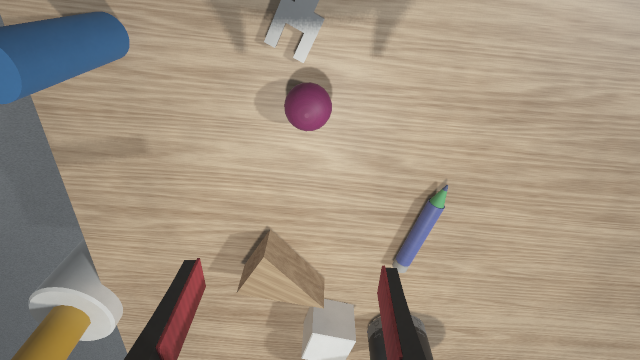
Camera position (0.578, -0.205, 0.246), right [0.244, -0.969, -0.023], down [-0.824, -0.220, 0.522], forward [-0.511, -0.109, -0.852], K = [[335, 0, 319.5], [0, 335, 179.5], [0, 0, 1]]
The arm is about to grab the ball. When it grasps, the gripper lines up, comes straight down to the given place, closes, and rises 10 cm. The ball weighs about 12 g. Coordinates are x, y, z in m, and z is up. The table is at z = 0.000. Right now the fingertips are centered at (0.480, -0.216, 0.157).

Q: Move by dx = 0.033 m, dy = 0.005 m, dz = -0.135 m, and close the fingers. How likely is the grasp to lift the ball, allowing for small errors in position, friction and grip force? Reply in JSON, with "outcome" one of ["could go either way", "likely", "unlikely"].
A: {"outcome": "could go either way"}
